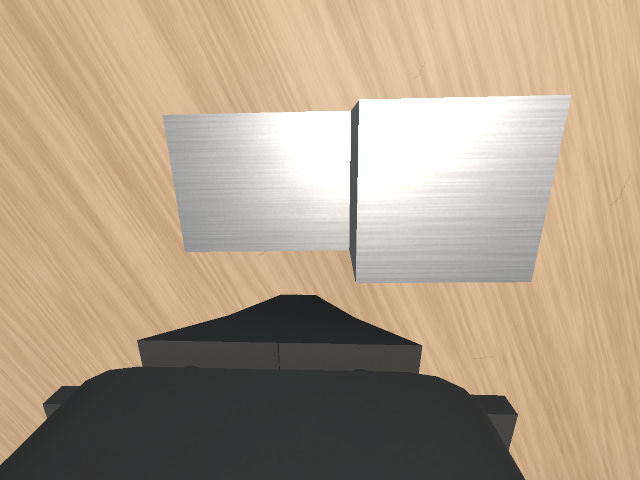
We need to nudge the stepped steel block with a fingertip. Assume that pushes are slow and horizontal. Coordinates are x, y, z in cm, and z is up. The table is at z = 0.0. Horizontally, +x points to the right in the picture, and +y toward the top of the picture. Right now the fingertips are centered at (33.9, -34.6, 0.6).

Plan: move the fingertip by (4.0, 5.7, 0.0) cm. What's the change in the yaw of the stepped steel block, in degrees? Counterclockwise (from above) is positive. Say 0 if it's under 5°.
29

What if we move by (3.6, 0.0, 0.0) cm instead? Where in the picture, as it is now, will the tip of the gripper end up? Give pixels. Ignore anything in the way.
(396, 310)
